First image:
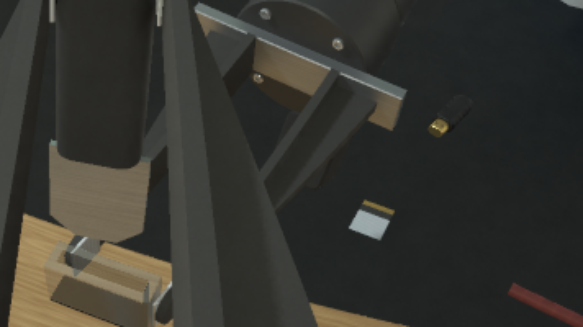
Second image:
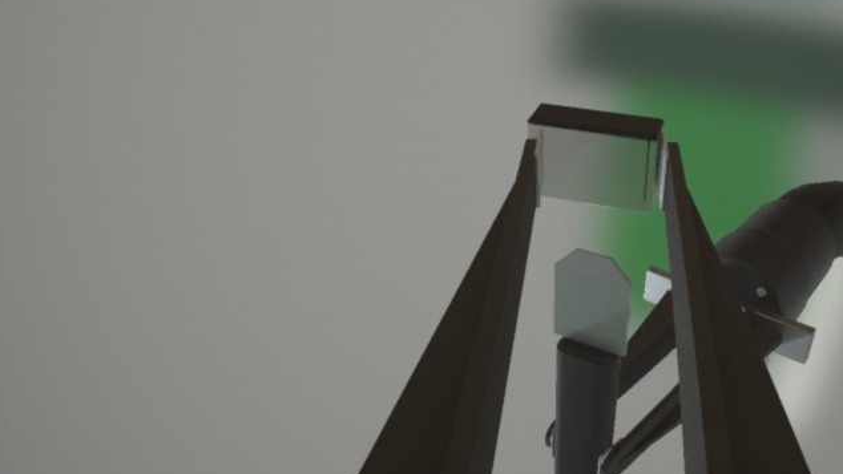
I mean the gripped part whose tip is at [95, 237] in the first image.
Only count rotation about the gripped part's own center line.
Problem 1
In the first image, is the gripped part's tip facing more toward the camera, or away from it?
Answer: Away

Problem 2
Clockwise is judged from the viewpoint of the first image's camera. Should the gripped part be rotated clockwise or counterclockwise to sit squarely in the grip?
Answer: Counterclockwise

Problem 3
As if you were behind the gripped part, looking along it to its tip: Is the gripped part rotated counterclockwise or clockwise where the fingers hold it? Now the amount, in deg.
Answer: Clockwise, 11°

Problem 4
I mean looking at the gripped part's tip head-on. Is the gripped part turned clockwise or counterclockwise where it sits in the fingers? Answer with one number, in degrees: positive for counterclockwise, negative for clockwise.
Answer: +11

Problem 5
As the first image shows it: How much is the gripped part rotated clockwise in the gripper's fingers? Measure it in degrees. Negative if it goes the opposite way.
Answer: +11
